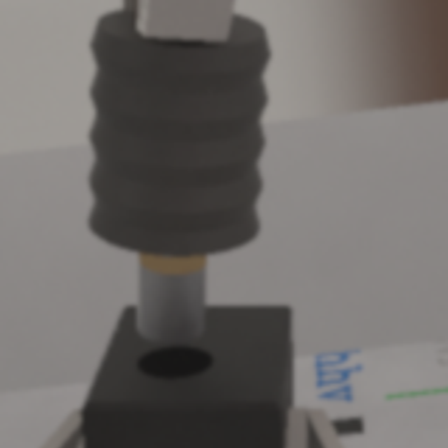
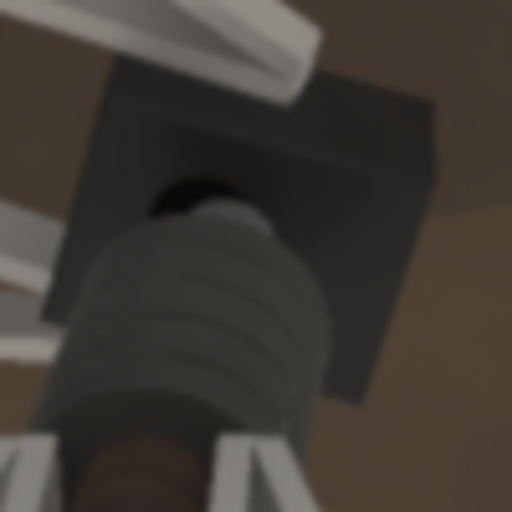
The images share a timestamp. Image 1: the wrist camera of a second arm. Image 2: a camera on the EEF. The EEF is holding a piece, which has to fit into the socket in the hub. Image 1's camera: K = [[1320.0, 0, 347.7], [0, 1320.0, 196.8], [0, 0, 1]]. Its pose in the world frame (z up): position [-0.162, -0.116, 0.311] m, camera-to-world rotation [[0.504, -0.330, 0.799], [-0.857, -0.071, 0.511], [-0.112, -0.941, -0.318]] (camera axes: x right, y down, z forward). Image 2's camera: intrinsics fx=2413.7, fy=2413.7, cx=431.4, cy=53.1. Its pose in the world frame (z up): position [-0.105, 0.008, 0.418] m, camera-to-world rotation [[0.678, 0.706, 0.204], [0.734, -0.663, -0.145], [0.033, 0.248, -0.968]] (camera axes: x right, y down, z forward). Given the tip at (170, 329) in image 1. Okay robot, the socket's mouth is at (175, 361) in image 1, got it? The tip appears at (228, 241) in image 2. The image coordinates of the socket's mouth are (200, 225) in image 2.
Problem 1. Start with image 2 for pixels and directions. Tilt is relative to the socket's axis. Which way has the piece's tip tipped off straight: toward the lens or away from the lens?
Toward the lens, by 5°.
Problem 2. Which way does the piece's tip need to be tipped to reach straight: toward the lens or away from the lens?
Away from the lens, by 5°.
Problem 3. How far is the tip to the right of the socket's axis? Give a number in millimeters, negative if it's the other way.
2.1
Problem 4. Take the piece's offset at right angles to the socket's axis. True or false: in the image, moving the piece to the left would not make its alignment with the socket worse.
True
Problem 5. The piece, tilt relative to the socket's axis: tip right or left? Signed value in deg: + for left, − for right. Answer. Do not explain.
-3
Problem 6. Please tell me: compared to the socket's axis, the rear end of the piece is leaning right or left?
left
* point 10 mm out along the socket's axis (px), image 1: (170, 267)
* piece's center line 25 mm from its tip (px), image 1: (179, 87)
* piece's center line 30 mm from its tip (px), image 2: (155, 492)
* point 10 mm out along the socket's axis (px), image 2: (188, 288)
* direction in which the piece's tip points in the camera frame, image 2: [0.06, -0.41, 0.91]
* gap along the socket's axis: 2.6 mm
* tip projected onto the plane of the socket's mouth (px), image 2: (230, 225)
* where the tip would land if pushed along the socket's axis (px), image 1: (171, 353)
